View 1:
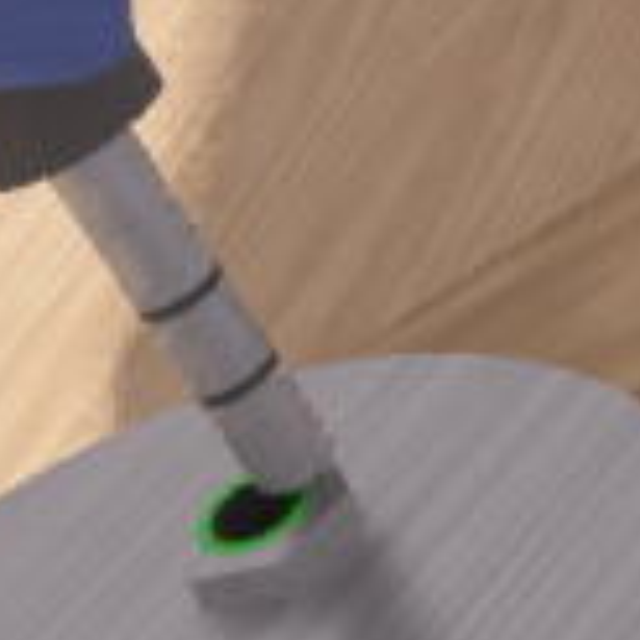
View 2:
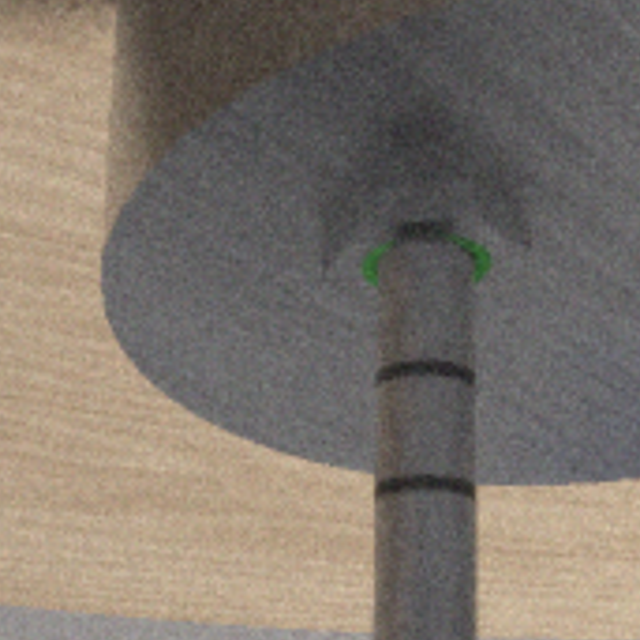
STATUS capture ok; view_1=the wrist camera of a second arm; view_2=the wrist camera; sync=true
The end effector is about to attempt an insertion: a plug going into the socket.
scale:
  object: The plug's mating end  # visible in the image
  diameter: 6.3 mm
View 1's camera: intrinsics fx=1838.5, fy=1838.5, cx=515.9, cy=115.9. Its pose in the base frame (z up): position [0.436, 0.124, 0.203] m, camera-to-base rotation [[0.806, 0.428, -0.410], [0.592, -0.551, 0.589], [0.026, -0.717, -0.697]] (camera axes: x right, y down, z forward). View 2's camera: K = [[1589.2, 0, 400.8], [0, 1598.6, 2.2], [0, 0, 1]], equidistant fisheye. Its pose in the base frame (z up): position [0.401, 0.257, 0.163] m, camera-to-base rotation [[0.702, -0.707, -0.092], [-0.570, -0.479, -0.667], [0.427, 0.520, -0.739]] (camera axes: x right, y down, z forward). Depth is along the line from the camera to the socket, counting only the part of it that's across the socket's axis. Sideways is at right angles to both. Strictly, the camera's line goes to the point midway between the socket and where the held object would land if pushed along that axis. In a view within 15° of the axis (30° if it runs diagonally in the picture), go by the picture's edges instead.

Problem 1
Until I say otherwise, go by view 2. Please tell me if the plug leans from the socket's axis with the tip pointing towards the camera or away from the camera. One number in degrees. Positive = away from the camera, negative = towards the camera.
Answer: -4.3
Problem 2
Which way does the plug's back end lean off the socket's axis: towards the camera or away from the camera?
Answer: away
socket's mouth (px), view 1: (256, 508)
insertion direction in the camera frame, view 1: [0.36, 0.83, 0.43]
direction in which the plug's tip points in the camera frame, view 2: [0.01, -0.84, 0.54]
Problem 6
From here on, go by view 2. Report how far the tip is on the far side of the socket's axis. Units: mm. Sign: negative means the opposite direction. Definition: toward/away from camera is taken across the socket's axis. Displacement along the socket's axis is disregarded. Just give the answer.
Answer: -4
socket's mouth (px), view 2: (426, 265)
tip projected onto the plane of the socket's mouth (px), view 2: (424, 238)
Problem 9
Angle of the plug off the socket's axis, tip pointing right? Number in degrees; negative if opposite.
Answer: 3.5
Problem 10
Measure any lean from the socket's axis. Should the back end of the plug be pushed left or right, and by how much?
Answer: Right, 3.5°
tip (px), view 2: (425, 249)
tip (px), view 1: (301, 473)
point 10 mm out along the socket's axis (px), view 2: (435, 399)
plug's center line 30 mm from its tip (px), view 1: (74, 130)
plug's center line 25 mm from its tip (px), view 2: (425, 621)
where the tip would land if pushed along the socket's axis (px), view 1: (306, 481)
